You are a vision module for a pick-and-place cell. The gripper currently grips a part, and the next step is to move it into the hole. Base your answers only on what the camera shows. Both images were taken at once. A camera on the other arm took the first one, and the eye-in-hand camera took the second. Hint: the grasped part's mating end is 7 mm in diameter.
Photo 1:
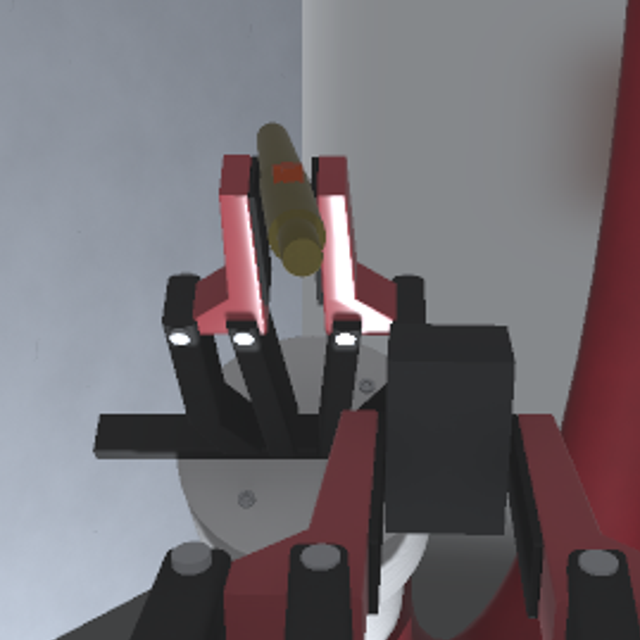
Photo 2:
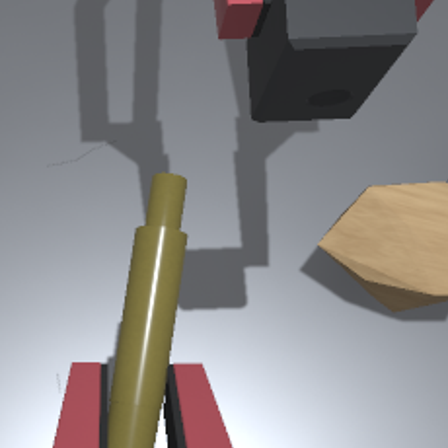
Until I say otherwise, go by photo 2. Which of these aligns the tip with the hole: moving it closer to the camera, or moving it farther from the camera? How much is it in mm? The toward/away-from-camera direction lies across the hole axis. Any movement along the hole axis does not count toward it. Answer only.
closer, 13.0 mm
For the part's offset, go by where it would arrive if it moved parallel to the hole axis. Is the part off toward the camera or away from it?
away
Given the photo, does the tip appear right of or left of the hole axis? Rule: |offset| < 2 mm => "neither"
left
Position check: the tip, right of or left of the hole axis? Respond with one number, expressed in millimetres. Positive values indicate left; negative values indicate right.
29.6
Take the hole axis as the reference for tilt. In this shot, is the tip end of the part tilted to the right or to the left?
It's tilted to the right.
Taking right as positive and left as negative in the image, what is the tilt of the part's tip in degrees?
11°
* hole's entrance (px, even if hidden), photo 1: [458, 378]
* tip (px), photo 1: [302, 257]
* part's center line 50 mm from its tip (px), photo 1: [282, 178]
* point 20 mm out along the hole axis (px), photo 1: [454, 333]
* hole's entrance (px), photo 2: [329, 99]
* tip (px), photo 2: [169, 178]
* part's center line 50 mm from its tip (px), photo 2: [131, 431]
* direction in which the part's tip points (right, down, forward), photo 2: [0.15, -0.99, 0.07]
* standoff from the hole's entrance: 6.9 mm
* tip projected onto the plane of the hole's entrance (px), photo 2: [168, 144]
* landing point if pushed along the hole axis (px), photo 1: [298, 270]
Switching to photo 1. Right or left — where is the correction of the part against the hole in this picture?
Right
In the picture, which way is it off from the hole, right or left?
left
